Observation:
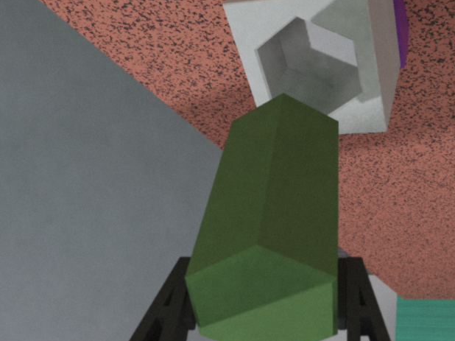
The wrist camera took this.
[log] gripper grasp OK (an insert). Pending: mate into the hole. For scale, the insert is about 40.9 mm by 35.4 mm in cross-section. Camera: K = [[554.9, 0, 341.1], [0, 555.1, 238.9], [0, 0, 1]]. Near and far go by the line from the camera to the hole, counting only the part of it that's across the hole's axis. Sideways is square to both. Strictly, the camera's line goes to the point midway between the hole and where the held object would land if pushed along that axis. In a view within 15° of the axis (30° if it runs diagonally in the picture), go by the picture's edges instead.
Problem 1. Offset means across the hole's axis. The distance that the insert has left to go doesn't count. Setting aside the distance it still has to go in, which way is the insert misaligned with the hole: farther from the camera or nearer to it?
Farther

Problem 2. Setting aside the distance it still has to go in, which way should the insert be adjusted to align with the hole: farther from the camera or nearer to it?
Nearer

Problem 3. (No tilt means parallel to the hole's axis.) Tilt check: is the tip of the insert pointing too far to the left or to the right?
left

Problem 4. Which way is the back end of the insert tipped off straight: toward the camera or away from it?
The back end is tipped toward the camera.

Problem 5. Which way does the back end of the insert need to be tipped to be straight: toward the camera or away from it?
The back end needs to be tipped away from the camera.

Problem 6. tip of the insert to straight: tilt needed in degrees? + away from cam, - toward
-9°

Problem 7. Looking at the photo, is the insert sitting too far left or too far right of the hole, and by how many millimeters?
Too far right, 3 mm

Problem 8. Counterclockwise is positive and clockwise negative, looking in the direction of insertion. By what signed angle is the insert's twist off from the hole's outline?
-10°
